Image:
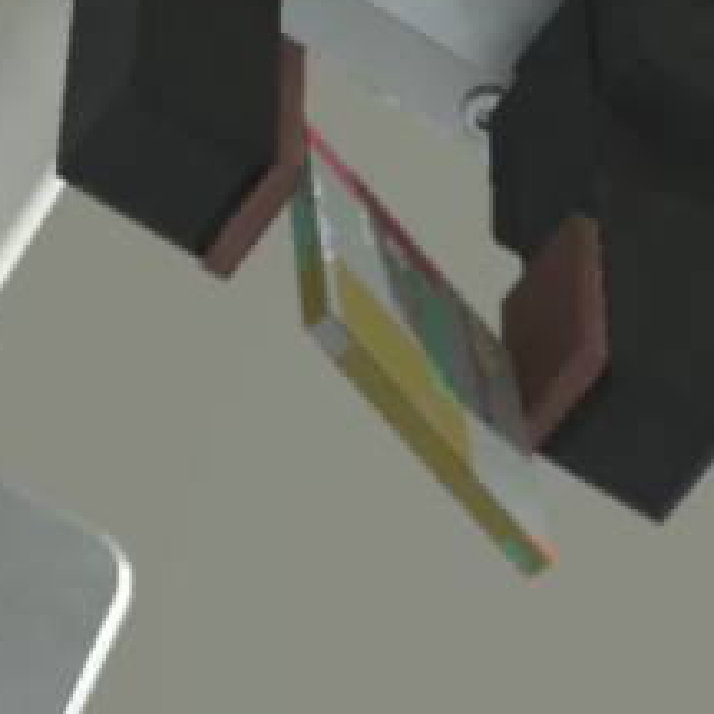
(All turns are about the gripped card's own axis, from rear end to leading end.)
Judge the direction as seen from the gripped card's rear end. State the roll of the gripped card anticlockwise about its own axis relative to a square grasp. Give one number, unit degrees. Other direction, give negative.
19
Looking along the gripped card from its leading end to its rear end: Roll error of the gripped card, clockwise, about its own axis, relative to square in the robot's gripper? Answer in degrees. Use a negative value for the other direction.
19
